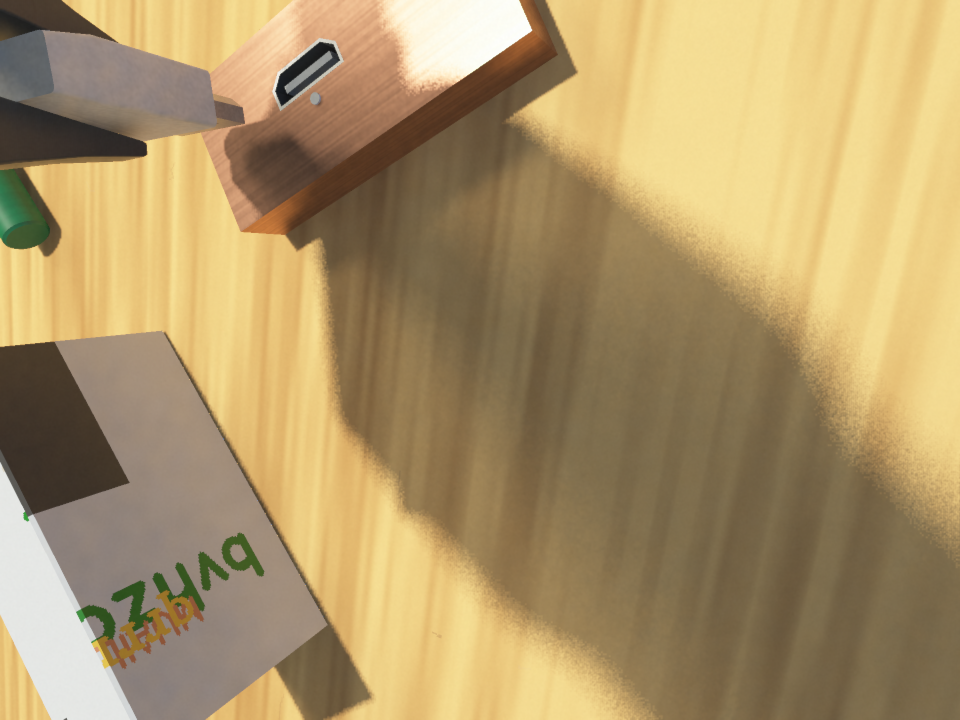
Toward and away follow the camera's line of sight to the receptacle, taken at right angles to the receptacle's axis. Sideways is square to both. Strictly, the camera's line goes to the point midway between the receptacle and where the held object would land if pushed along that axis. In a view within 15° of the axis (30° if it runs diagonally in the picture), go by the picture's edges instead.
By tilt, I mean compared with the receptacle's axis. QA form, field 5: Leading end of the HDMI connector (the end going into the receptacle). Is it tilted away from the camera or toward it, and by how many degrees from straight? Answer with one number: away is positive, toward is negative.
6°

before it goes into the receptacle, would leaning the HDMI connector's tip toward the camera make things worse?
no

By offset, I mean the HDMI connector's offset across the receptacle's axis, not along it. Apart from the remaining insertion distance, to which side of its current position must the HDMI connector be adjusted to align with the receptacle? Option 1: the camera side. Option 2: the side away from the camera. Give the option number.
1

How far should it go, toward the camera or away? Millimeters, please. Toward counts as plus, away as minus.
+11 mm

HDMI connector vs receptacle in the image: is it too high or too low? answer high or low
low

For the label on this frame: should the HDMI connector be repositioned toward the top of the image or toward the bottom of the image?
Top

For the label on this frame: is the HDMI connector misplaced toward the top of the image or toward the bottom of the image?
Bottom

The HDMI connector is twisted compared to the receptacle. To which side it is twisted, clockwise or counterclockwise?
Clockwise

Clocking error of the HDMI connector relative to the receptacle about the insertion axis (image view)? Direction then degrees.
CW 21 deg

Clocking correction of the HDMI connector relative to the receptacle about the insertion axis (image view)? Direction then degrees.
CCW 21 deg
